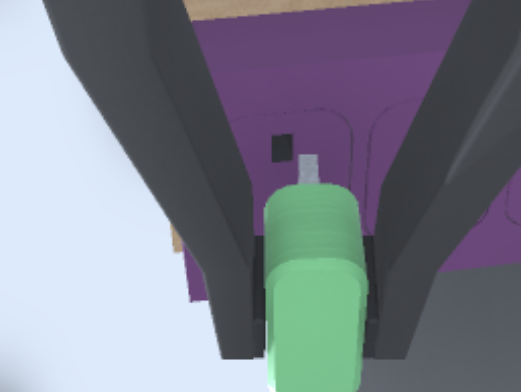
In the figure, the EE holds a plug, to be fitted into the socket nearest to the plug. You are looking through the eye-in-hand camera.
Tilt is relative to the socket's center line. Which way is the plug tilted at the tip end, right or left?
Right
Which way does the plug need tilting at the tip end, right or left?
Left
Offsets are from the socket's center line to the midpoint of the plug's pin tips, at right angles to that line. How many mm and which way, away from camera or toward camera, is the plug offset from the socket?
3.4 mm away from the camera.
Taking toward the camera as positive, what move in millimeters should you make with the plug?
3.4 mm
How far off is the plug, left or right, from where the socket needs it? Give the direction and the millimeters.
4.3 mm right
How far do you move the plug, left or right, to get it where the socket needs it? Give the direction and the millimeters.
4.3 mm left
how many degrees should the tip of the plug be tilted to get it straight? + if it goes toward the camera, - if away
+2.6°
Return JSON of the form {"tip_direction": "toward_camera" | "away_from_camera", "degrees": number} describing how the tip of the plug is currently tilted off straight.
{"tip_direction": "away_from_camera", "degrees": 2.6}
